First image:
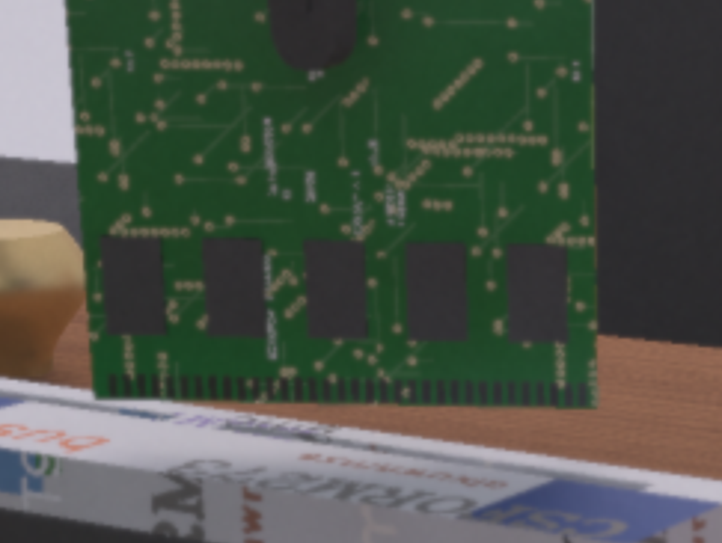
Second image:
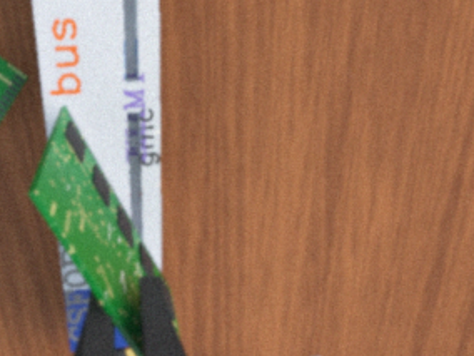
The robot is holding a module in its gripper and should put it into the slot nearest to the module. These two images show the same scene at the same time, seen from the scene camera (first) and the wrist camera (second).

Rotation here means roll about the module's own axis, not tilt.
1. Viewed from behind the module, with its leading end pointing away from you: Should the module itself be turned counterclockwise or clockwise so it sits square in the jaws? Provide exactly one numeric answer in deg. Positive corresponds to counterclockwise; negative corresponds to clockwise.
-26

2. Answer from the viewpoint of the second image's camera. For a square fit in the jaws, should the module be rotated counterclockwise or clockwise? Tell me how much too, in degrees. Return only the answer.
clockwise, 26°

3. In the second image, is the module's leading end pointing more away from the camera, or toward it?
away

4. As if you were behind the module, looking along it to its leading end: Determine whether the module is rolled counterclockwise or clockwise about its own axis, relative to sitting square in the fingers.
counterclockwise
